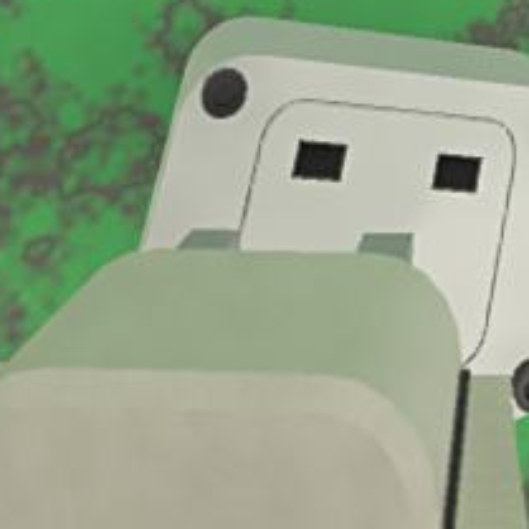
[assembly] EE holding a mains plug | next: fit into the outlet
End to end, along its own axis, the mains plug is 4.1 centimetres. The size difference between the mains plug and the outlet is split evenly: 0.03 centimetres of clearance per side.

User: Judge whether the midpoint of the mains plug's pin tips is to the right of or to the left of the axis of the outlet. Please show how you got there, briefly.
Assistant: Leading end at (298, 333), outlet at (376, 235)
Gap along the axis ≈ 22.8 mm
Pushed straight in, it lands at (286, 243)
Its miss has a component of 91.0 px to the left
Scale that way ≈ 7.21 px/mm
Offset = 91.0 / 7.21 = 12.6 mm
=> left
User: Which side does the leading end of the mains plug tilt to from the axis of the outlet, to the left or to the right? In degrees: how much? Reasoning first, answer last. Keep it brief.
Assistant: Leading end at (298, 333)
30 mm back along its center line: (208, 520)
If it were straight, that would be at (323, 524)
The difference has a component of 118.8 px to the left
At about 12.59 px/mm, that's 118.8 / 12.59 = 9.4 mm
Its rear end leans asin(9.4 / 30) = 18° that way, so its leading end points to the right
=> right, 18°
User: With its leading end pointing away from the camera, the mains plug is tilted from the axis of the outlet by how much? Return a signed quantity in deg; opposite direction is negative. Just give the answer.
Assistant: 8
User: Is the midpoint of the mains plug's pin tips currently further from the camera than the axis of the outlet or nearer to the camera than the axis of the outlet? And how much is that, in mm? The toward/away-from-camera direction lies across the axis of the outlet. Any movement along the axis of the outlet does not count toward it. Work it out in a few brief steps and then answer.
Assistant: Leading end at (298, 333), outlet at (376, 235)
Gap along the axis ≈ 22.8 mm
Pushed straight in, it lands at (286, 243)
Its miss has a component of 30.7 px nearer to the camera
Scale that way ≈ 6.99 px/mm
Offset = 30.7 / 6.99 = 4.4 mm
=> nearer, 4.4 mm
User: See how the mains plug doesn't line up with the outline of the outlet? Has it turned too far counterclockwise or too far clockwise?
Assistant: counterclockwise
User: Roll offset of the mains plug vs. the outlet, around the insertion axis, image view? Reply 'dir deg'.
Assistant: ccw 11
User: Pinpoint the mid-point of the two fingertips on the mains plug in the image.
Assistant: (249, 423)
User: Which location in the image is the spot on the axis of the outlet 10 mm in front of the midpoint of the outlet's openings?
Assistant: (387, 269)
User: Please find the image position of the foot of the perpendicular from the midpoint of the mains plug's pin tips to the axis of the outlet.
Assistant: (404, 321)
